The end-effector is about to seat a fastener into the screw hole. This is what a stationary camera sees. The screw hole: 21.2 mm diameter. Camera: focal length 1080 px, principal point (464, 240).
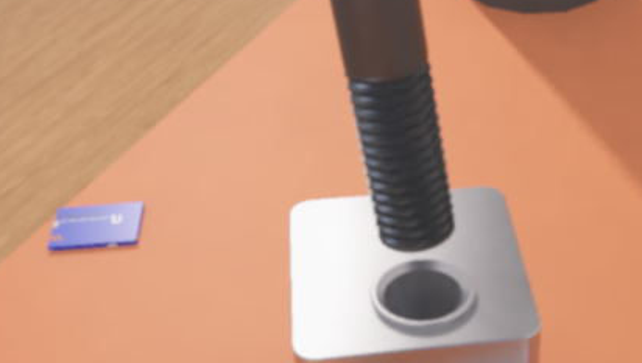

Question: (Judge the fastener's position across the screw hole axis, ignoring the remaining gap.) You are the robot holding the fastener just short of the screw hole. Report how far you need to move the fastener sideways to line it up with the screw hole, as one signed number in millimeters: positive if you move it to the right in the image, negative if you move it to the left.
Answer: +1 mm

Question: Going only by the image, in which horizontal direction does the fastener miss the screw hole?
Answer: Leftward

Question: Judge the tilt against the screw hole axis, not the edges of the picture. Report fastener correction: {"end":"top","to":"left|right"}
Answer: {"end":"top","to":"right"}

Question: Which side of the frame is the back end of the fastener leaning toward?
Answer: Left

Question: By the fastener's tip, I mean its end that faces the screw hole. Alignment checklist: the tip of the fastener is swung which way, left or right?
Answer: right

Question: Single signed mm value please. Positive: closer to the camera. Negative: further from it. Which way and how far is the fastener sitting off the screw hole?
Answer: 4

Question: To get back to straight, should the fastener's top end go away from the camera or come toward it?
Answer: Toward

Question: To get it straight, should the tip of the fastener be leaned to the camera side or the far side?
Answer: Lean it 4° to the far side.
